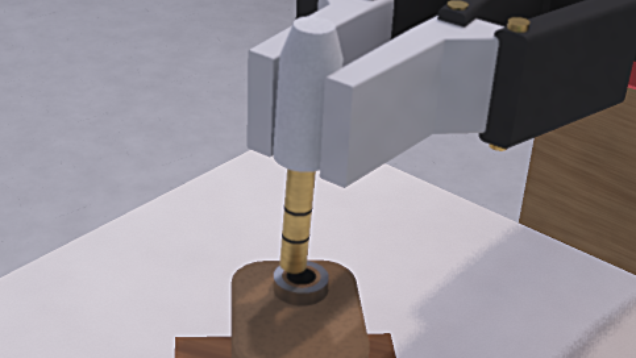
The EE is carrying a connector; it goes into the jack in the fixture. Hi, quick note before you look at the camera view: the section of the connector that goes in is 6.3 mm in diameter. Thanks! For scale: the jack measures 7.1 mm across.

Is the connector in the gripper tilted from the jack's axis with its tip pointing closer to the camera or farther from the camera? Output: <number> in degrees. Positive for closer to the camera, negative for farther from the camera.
0
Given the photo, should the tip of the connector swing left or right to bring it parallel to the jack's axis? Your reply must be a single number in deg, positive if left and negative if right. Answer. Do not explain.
-2
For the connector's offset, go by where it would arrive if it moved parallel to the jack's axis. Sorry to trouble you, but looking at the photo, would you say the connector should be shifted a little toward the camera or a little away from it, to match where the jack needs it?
away
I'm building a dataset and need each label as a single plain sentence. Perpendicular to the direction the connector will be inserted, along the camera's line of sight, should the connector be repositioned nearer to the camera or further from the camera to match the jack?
It should be repositioned further from the camera.
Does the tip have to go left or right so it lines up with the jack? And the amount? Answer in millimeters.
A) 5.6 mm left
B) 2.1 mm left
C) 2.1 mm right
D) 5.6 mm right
C
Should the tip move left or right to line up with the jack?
right
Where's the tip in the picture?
(292, 268)
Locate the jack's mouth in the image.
(301, 276)
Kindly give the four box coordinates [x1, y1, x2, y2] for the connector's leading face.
[283, 262, 302, 273]
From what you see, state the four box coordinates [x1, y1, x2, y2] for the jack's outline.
[286, 267, 316, 285]
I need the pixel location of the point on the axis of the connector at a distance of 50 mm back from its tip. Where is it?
(310, 72)
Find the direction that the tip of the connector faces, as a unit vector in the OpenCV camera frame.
[-0.05, 0.83, 0.56]
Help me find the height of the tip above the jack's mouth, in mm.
3.0 mm
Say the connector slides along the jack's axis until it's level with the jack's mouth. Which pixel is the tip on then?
(292, 278)
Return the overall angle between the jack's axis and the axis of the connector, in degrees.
2°
